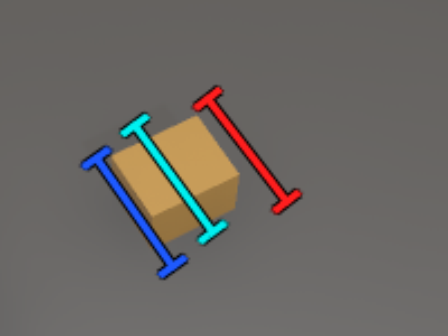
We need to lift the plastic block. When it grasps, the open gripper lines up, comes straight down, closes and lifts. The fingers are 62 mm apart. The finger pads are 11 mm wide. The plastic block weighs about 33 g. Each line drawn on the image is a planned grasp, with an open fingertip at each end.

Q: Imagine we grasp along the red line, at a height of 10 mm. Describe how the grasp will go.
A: The fingers miss it, and close on air.
